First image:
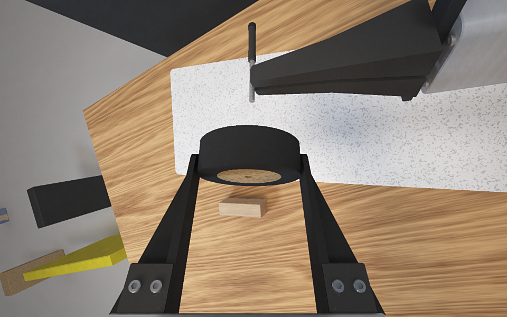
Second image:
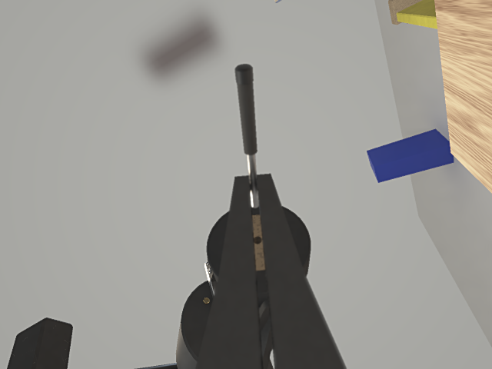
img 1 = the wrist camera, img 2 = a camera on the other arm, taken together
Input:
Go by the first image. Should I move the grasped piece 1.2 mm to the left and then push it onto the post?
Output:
Not yet. That move goes the wrong way. Tilt the grasped piece's tail end 2° nearer to the camera, pivoting on its leading end. Shift the grasped piece 1.2 mm to the right. Then push it straight on.
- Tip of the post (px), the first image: (252, 101)
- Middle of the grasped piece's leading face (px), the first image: (249, 145)
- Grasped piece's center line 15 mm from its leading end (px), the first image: (249, 169)
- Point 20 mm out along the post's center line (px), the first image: (251, 129)
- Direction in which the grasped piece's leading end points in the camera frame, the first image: [0.02, -0.96, 0.29]
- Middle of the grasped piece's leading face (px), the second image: (257, 240)
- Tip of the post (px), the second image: (255, 205)
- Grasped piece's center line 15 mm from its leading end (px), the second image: (259, 254)
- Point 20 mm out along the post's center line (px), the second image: (257, 230)
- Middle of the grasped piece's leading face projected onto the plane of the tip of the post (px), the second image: (254, 203)
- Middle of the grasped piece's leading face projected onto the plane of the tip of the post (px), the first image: (250, 101)
